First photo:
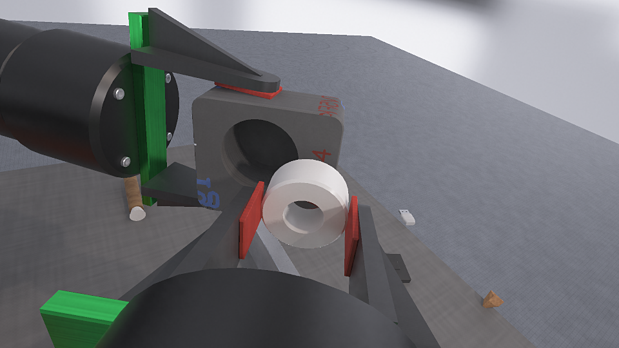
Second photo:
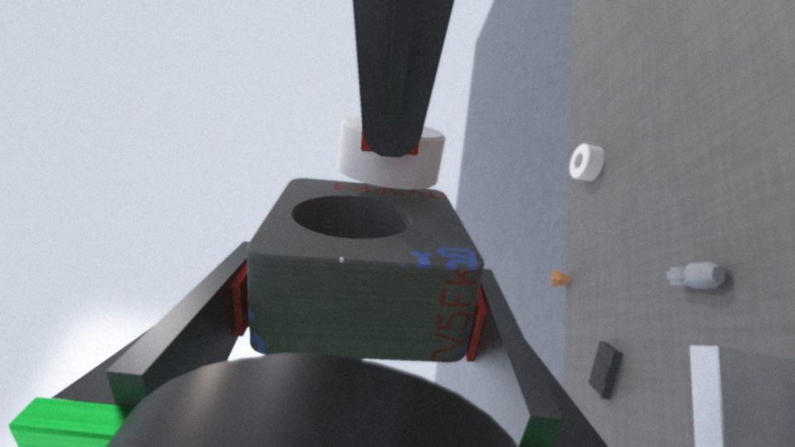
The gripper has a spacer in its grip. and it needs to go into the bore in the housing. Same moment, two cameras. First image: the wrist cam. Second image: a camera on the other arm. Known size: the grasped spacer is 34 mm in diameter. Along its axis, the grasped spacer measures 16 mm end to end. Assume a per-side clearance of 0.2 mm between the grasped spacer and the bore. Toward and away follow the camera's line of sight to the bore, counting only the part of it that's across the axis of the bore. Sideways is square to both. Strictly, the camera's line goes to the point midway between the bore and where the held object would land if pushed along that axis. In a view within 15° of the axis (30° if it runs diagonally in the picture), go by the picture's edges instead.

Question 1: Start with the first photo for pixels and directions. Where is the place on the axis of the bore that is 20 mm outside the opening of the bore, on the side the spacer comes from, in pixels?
(246, 179)

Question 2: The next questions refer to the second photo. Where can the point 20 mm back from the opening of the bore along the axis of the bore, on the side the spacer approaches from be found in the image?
(357, 145)

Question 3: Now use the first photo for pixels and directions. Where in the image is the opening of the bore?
(259, 157)

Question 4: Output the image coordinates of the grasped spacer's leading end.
(308, 194)

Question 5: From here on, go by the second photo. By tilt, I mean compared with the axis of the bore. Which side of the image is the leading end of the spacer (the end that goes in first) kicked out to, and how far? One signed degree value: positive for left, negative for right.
3°

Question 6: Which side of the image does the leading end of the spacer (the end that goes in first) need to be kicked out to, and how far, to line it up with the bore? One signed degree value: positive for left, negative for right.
-3°

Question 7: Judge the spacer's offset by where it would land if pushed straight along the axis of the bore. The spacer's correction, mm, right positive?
-9.7 mm

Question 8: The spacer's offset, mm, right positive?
9.7 mm

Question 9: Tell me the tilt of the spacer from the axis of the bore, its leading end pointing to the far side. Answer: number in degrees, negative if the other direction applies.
0

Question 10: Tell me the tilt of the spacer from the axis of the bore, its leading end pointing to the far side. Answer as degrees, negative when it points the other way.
0

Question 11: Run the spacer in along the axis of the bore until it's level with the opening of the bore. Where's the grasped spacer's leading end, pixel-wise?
(385, 192)

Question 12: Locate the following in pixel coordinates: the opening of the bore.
(352, 214)

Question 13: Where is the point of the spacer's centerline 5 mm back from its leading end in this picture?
(389, 159)

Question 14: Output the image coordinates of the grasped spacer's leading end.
(387, 173)

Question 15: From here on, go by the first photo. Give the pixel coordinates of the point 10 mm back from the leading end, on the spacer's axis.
(305, 208)

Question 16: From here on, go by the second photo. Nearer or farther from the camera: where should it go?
nearer

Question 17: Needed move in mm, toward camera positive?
23.7 mm

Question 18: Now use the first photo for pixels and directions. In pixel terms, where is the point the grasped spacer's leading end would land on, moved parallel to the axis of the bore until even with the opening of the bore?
(310, 185)
